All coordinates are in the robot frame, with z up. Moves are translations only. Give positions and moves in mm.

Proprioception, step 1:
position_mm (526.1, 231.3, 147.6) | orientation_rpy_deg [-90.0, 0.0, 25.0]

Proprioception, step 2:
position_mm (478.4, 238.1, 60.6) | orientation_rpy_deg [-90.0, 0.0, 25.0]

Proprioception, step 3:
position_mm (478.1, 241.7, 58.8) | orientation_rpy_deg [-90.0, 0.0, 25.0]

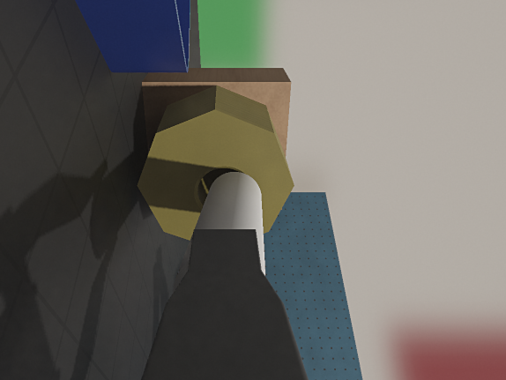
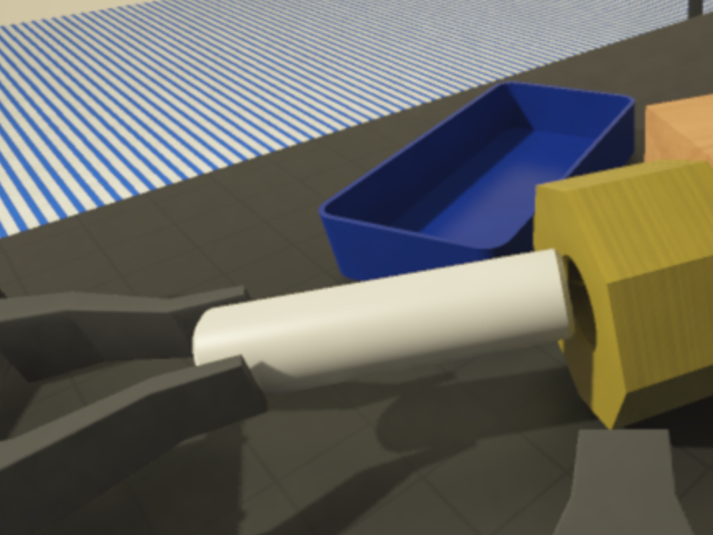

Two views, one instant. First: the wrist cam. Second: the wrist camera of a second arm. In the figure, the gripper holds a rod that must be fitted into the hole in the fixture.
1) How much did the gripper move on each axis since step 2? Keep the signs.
(-0.3, 3.6, -1.8)
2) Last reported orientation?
[-90.0, 0.0, 25.0]
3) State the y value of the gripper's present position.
241.7
